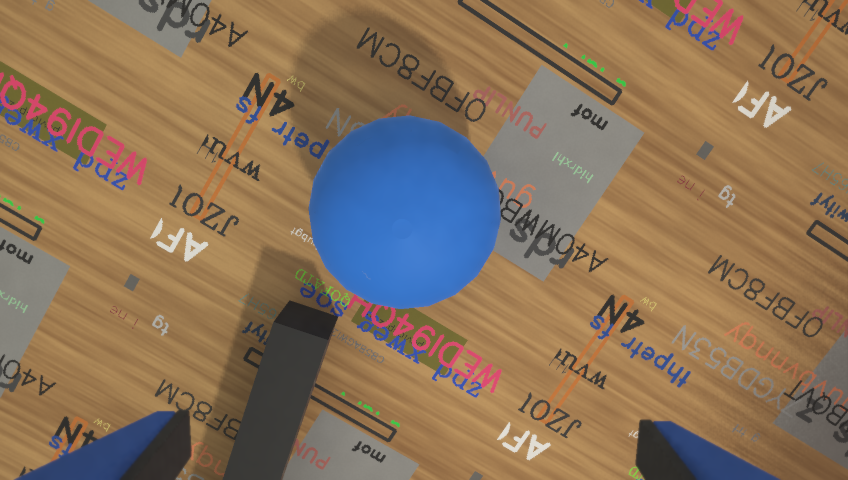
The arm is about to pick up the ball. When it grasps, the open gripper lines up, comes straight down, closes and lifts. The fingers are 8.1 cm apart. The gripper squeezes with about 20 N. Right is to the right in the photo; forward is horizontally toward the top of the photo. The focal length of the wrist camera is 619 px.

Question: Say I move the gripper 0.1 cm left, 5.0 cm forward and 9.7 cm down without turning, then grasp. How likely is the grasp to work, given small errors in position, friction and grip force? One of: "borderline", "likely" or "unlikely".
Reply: unlikely

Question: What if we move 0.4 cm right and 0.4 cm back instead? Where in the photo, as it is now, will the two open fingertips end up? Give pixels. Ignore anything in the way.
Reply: [213, 450] and [655, 459]

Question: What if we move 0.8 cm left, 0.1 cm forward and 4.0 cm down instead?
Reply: [219, 348] and [549, 355]

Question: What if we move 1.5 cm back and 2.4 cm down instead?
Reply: [235, 440] and [595, 447]

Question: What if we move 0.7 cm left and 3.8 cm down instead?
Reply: [221, 355] and [555, 362]

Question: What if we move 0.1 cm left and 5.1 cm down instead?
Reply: [257, 337] and [566, 344]

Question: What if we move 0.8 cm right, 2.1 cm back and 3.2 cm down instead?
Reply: [280, 448] and [620, 454]

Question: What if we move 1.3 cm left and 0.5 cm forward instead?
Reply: [115, 404] and [565, 413]

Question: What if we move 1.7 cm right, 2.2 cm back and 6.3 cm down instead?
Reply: [335, 395] and [615, 401]
